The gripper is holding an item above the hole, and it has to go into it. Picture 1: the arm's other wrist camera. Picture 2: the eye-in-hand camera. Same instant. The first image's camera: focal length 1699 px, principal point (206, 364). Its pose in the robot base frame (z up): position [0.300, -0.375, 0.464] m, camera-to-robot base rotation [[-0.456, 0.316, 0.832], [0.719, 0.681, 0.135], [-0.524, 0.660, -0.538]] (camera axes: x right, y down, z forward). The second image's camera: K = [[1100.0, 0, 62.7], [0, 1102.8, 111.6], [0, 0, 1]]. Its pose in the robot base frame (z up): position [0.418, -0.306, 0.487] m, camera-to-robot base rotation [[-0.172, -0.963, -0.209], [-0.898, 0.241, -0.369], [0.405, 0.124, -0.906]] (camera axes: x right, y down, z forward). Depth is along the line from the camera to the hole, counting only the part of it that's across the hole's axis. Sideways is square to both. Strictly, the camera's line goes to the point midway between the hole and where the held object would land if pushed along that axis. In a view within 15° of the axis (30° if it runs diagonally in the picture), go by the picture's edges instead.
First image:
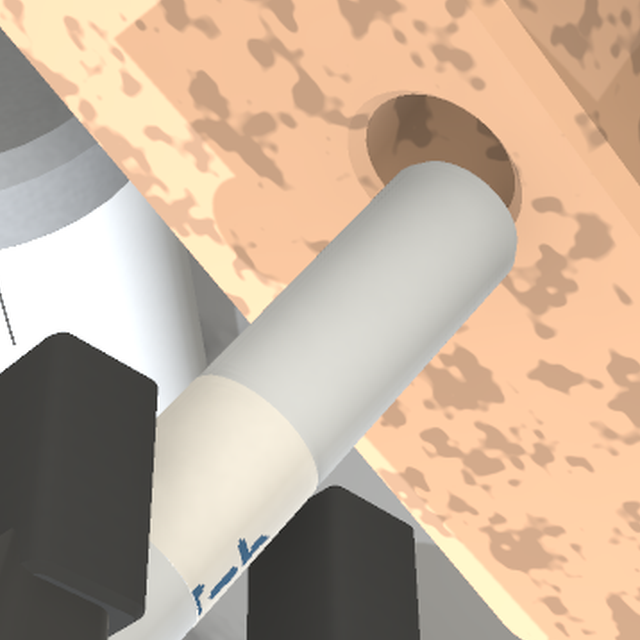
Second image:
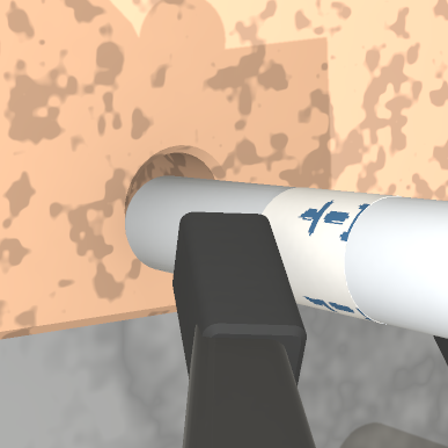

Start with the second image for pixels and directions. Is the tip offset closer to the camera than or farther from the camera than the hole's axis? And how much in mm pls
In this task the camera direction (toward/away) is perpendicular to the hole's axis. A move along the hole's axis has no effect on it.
Closer, 2.2 mm
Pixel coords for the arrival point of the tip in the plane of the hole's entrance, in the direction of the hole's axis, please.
(153, 218)
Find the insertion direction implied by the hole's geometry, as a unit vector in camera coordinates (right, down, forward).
[-0.41, -0.12, 0.91]
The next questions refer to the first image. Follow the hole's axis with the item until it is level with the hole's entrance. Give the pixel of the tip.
(471, 200)
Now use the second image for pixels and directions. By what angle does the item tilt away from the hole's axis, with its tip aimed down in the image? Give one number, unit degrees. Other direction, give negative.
8
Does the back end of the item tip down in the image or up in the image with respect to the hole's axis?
Up
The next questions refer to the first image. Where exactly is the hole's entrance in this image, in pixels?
(432, 171)
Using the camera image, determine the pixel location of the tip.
(460, 215)
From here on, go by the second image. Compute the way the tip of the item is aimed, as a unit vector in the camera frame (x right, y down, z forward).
[-0.45, 0.00, 0.89]
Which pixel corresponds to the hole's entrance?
(178, 205)
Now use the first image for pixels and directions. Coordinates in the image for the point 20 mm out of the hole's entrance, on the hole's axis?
(281, 371)
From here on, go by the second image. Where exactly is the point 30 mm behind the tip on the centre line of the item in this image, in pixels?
(362, 254)
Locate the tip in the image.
(161, 222)
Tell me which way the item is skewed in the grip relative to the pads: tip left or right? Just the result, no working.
Left
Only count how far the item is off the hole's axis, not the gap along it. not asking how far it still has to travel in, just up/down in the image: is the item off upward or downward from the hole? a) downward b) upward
a
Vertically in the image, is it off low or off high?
Low
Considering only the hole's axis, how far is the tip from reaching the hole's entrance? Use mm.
1.6 mm
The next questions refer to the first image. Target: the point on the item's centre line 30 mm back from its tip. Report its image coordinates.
(169, 525)
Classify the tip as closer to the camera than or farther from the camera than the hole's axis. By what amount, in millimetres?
Farther, 0.1 mm
